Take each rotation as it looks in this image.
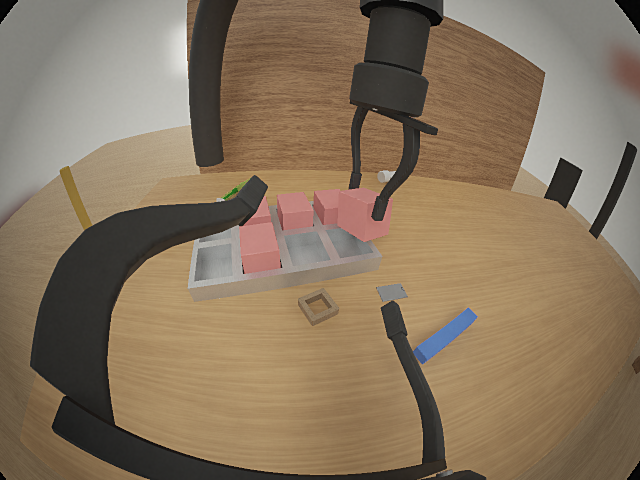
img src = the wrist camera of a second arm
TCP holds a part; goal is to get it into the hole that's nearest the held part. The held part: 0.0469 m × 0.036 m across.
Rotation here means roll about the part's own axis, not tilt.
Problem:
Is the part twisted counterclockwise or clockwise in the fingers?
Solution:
Counterclockwise
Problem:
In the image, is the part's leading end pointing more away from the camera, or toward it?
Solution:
Away
